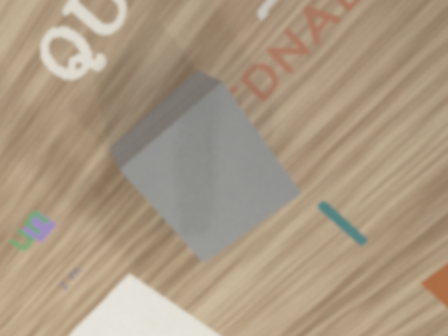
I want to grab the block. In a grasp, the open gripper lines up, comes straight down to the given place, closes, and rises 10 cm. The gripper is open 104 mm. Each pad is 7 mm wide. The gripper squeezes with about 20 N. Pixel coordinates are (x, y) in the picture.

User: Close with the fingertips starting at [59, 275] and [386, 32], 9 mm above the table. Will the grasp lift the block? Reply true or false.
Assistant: true
